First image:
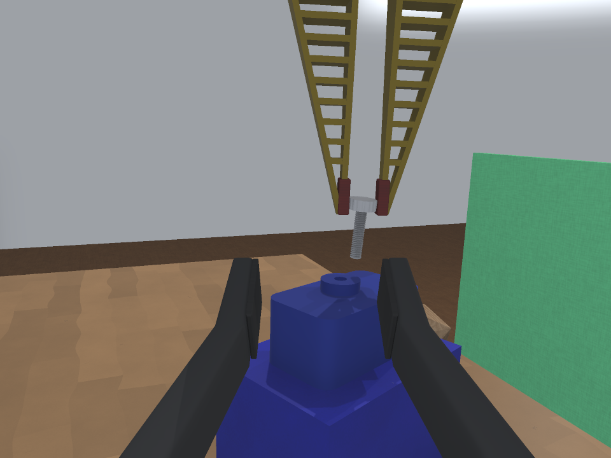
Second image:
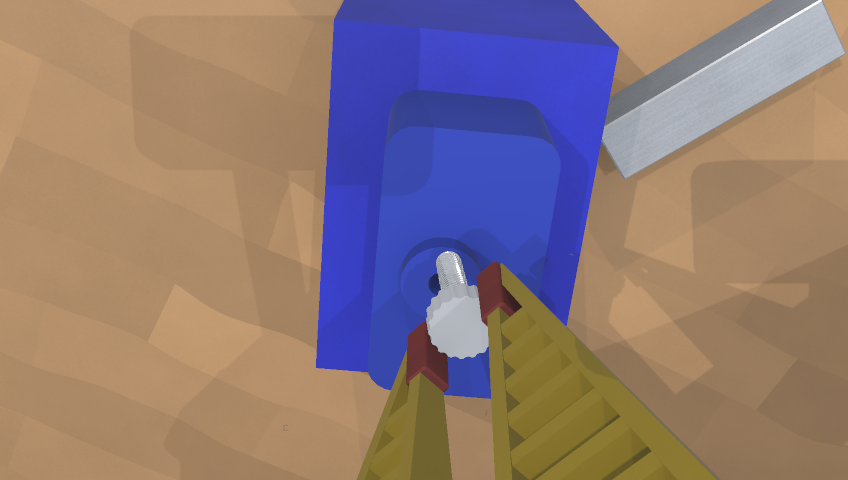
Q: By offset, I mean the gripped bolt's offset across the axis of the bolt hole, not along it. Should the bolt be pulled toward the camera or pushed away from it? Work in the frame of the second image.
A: pushed
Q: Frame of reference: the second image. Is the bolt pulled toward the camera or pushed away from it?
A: pulled
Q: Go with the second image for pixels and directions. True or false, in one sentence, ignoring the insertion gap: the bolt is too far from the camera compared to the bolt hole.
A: False, it is not too far from the camera.
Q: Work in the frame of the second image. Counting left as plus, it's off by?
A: -1.9 mm
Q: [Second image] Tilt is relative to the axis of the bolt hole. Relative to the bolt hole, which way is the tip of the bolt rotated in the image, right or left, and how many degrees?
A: Left, 4 degrees
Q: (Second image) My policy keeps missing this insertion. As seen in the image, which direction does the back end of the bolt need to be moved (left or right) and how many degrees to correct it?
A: Left, 4 degrees
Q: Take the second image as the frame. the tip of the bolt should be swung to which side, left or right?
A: right
